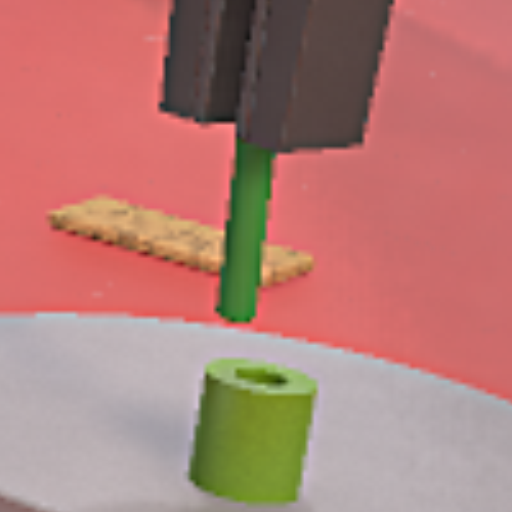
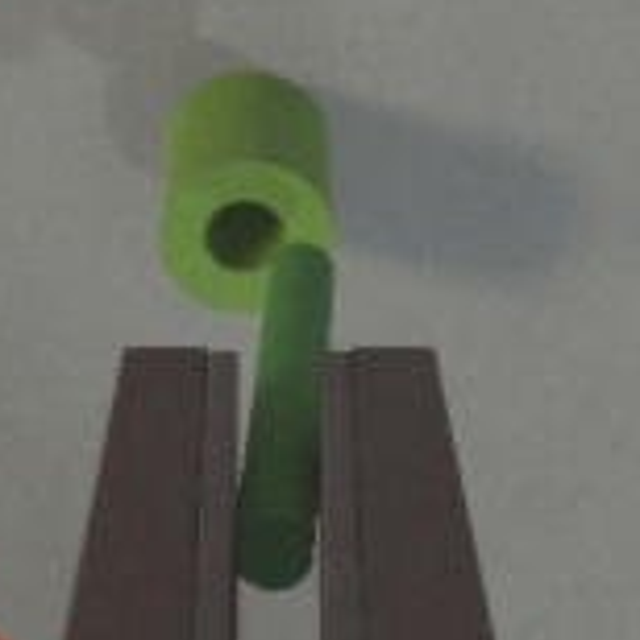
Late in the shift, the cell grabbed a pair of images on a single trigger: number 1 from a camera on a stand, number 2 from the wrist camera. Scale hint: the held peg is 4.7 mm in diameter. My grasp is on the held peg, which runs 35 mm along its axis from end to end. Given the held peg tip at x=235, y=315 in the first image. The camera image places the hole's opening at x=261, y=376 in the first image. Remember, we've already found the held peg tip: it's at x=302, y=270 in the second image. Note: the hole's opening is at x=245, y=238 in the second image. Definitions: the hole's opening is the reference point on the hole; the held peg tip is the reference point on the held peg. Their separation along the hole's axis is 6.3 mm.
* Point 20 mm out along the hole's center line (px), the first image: x=288, y=213
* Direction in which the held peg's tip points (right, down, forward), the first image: [-0.04, 0.94, 0.33]
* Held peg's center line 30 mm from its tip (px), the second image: x=277, y=503
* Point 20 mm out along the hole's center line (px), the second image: x=241, y=407
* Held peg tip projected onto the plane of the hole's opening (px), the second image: x=301, y=221
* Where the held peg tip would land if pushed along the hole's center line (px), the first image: x=227, y=366
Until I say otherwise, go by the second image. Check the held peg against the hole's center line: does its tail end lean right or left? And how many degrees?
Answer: Left, 3°
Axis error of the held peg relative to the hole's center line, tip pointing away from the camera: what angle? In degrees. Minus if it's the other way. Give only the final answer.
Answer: +7
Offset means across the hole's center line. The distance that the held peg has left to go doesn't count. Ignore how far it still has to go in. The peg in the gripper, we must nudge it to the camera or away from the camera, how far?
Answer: Away from the camera, 1 mm.
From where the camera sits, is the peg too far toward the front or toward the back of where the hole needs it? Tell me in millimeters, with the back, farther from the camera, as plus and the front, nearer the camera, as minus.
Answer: -1 mm
